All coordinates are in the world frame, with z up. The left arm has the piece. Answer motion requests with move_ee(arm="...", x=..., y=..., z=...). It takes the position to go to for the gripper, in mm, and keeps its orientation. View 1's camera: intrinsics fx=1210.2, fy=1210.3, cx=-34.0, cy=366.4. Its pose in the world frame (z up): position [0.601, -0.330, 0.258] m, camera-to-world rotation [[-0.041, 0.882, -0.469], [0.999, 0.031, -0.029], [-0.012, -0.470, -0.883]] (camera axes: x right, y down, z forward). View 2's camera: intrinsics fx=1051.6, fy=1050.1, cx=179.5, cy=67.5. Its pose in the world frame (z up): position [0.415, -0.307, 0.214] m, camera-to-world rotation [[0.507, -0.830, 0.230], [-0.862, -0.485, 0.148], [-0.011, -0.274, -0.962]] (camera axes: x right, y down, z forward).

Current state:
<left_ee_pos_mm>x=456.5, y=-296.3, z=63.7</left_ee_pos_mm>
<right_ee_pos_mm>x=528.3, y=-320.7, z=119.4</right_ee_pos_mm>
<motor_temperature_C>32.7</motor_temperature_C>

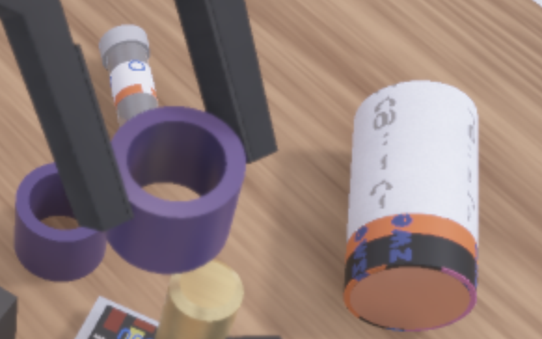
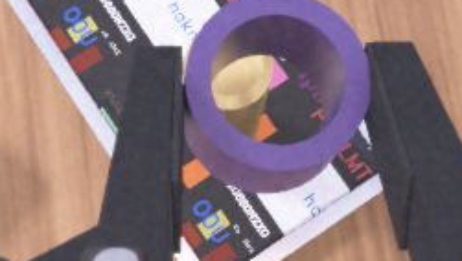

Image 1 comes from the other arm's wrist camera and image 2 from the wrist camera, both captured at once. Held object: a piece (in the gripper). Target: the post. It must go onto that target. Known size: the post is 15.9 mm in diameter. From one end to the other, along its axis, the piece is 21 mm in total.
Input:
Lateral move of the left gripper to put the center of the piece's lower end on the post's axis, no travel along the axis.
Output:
move_ee(arm="left", x=464.1, y=-286.0, z=63.7)
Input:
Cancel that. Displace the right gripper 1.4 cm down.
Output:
move_ee(arm="right", x=528.3, y=-320.7, z=105.4)
